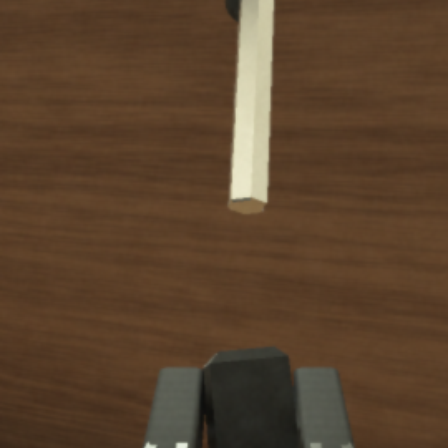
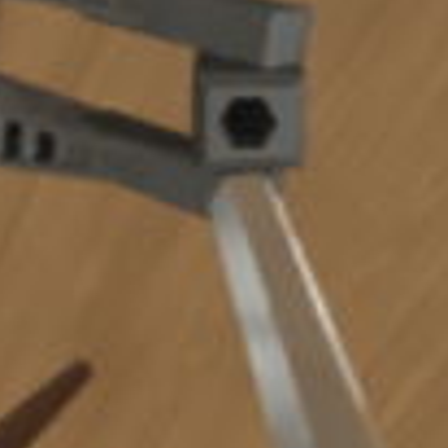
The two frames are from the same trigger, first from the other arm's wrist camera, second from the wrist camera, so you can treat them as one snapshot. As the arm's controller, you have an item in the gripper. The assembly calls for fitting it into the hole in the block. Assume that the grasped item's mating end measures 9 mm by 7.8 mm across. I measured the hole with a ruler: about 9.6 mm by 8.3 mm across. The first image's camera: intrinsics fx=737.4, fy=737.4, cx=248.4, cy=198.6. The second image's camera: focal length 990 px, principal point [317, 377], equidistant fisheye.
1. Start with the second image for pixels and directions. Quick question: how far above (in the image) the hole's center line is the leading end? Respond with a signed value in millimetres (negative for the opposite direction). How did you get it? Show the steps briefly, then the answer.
Leading end at [243, 201], hole at [247, 123]
Gap along the axis ≈ 30.3 mm
Pushed straight in, it lands at [238, 149]
Its miss has a component of 25.8 px toward the bottom of the picture
Scale that way ≈ 6.32 px/mm
Offset = 25.8 / 6.32 = 4.1 mm
So: -4.1
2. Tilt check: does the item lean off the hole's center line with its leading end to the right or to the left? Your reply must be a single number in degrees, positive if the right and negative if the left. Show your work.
Leading end at [243, 201]
30 mm back along its center line: [286, 325]
If it were straight, that would be at [251, 283]
The difference has a component of 34.6 px to the right
At about 10.06 px/mm, that's 34.6 / 10.06 = 3.4 mm
Its rear end leans asin(3.4 / 30) = 7° that way, so its leading end points to the left
So: -7
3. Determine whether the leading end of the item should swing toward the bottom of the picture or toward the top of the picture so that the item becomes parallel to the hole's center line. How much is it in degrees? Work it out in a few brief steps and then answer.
Leading end at [243, 201]
30 mm back along its center line: [286, 325]
If it were straight, that would be at [251, 283]
The difference has a component of 46.2 px toward the bottom of the picture
At about 9.46 px/mm, that's 46.2 / 9.46 = 4.9 mm
Its rear end leans asin(4.9 / 30) = 9° that way, so its leading end points toward the top of the picture
So: 9° down
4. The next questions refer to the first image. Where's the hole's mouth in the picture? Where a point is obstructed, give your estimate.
[241, 351]
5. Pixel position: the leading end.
[247, 207]
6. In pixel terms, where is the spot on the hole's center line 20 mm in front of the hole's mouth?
[232, 256]
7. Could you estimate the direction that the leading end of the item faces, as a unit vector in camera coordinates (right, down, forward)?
[-0.04, 0.91, -0.41]
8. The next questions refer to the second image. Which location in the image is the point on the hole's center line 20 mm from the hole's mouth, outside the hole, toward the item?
[252, 151]
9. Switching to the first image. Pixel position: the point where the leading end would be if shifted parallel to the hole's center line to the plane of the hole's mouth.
[262, 349]
